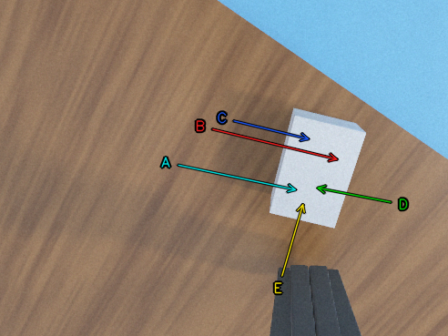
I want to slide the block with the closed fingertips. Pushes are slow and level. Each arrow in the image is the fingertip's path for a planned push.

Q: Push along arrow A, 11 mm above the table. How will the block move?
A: It slides, and turns counterclockwise by about 30° (seen from above).
